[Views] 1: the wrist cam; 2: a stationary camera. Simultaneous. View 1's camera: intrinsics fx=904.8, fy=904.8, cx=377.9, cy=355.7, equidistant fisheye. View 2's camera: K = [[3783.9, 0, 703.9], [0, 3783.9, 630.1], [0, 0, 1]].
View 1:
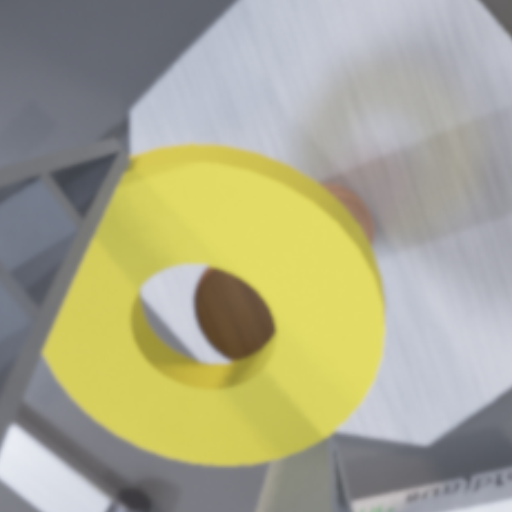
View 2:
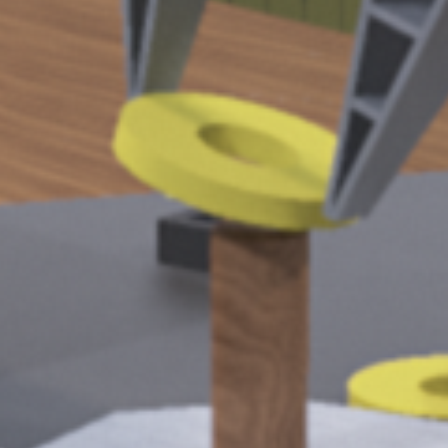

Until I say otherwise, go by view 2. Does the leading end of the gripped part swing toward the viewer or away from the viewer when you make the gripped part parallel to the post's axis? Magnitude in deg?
8 deg toward
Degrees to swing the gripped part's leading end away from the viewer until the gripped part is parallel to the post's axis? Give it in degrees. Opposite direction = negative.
-8
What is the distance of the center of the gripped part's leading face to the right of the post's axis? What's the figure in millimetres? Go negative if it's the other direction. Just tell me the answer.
-3.4
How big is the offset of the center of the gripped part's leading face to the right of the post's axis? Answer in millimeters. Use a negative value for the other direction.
-3.4
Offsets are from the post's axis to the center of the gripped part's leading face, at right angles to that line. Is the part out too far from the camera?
Yes
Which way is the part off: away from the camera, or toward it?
away
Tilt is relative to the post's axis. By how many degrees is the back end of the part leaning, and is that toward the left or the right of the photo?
14°, toward the right.
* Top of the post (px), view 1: x=246, y=315
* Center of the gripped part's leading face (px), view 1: x=210, y=304
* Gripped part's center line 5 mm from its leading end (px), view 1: x=203, y=326
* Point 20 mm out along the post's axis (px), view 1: x=191, y=374
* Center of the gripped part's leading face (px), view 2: x=240, y=176
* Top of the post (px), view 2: x=260, y=221
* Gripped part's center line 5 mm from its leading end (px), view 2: x=247, y=149
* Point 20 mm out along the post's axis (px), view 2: x=260, y=108
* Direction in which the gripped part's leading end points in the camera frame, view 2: [-0.29, 0.87, 0.41]
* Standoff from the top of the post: 7.4 mm
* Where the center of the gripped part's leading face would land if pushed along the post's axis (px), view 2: x=240, y=217
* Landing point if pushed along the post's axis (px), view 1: x=230, y=286
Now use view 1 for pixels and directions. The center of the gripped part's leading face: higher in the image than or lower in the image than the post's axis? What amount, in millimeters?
4.1 mm higher
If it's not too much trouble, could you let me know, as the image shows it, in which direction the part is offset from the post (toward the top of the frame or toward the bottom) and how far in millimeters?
Toward the top of the frame, 4.1 mm
